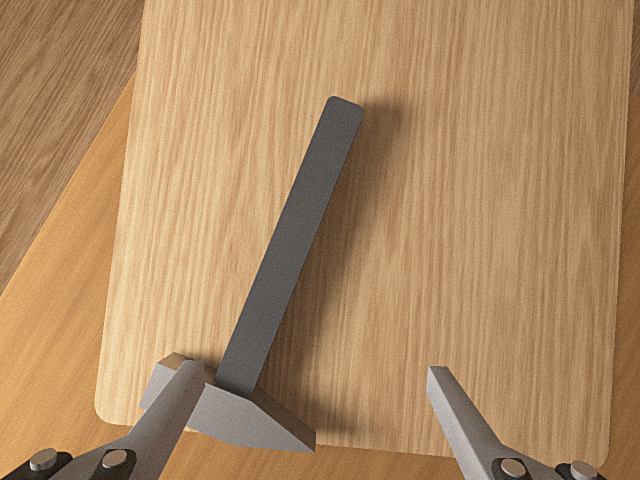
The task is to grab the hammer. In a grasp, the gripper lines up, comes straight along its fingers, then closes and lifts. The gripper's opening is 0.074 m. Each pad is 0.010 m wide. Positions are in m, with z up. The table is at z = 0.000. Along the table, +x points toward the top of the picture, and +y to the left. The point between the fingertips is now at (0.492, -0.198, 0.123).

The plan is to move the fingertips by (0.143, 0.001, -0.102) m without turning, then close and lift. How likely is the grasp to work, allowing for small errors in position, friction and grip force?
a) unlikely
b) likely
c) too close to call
a

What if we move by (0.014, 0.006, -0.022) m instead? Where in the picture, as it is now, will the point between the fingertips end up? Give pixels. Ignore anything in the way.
(301, 323)

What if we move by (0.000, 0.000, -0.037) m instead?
(316, 350)
